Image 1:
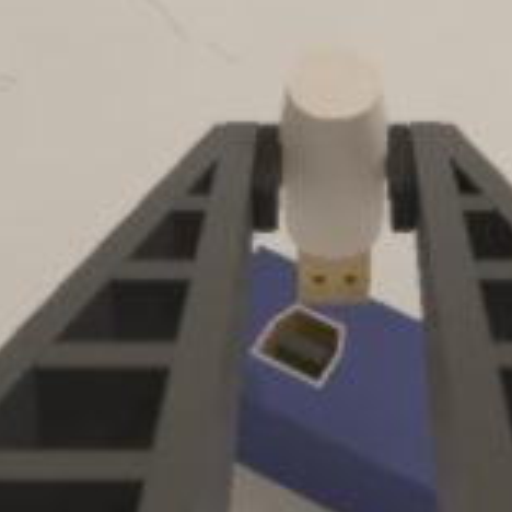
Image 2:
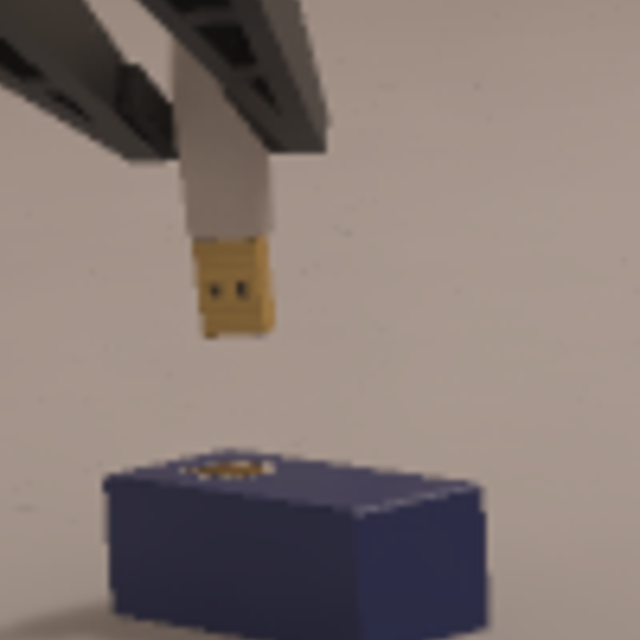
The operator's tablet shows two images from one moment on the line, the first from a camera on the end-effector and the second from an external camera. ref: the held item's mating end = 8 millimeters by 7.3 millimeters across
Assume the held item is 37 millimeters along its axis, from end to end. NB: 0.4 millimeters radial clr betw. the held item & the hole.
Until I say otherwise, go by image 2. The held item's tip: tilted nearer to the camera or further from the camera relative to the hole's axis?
Further
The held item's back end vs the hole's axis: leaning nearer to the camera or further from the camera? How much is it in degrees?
Nearer, 2°
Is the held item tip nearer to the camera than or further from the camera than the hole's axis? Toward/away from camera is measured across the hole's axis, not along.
Nearer
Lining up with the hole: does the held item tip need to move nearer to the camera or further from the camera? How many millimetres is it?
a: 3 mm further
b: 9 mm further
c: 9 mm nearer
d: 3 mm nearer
a
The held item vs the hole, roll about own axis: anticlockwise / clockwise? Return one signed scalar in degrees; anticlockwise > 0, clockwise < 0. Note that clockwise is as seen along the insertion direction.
29
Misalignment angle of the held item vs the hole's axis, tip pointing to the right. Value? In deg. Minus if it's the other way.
3
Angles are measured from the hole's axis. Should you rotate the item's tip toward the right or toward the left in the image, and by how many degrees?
Toward the left, 3°
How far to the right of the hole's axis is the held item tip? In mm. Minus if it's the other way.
2
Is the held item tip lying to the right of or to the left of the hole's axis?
Right
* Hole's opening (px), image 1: (303, 342)
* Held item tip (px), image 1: (334, 277)
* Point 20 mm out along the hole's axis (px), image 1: (307, 250)
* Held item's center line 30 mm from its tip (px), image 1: (334, 126)
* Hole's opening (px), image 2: (232, 470)
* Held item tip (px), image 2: (243, 330)
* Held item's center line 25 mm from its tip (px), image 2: (220, 126)
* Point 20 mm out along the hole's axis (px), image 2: (223, 308)
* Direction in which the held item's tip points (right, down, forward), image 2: [0.12, 0.98, 0.17]
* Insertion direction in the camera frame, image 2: [0.07, 0.99, 0.14]
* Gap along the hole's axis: 18 mm
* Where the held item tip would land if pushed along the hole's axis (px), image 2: (252, 473)
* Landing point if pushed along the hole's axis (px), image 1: (329, 356)
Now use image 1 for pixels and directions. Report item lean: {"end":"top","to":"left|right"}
{"end":"top","to":"left"}
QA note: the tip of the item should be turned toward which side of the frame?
Left
